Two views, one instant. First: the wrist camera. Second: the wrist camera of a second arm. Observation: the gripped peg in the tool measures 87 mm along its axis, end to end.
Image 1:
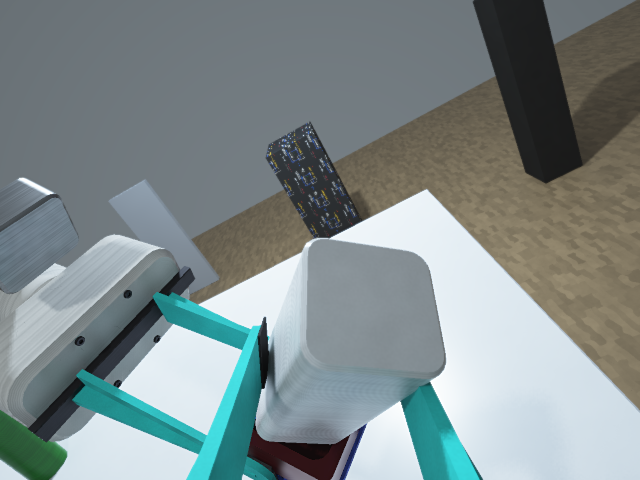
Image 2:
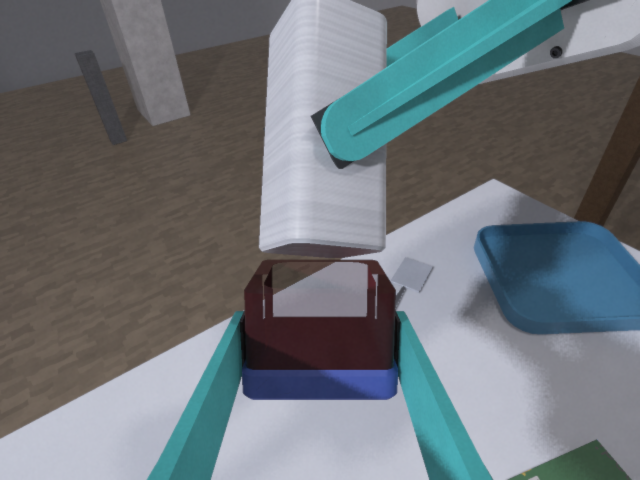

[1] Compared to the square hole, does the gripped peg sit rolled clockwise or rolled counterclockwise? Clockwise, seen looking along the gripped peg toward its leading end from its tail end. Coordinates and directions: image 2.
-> Counterclockwise
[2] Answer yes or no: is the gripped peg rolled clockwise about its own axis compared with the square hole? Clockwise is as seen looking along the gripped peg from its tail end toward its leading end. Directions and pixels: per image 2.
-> No
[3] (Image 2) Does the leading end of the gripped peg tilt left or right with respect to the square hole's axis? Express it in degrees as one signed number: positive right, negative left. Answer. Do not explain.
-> -2
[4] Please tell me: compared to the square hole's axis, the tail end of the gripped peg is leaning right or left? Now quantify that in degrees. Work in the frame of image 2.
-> 2° right
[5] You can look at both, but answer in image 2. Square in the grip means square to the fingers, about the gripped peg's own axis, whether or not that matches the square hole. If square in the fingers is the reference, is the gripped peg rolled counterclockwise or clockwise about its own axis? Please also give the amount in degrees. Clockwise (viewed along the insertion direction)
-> 1° clockwise
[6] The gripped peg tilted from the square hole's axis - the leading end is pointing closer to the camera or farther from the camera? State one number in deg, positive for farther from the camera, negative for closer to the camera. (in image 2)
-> -18
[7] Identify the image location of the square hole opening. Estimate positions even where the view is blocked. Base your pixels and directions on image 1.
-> [302, 403]
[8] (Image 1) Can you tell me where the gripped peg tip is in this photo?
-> [301, 395]
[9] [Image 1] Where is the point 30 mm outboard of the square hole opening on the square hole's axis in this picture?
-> [298, 369]
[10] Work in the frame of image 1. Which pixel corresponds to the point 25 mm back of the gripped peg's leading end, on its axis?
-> [315, 376]
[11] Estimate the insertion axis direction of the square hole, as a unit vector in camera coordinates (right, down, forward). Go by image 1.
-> [0.03, 0.72, 0.70]
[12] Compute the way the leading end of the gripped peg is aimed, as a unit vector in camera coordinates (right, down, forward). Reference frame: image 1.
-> [-0.24, 0.57, 0.78]
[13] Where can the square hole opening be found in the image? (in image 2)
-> [320, 273]
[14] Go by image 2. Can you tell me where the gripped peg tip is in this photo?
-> [320, 251]
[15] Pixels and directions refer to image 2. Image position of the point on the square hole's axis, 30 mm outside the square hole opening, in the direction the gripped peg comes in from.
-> [320, 189]
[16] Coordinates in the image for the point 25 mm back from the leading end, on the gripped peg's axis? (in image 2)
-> [322, 183]
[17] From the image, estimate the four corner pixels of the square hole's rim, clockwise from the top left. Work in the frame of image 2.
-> [274, 262], [365, 262], [378, 288], [261, 288]
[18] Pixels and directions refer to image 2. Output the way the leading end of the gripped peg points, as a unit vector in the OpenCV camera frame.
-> [-0.03, 0.99, -0.15]
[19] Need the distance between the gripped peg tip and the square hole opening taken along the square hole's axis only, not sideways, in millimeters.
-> 8
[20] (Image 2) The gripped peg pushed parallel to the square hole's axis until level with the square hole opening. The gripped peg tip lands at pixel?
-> [320, 273]
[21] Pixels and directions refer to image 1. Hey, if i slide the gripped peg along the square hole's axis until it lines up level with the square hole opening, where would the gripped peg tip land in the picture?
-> [302, 403]
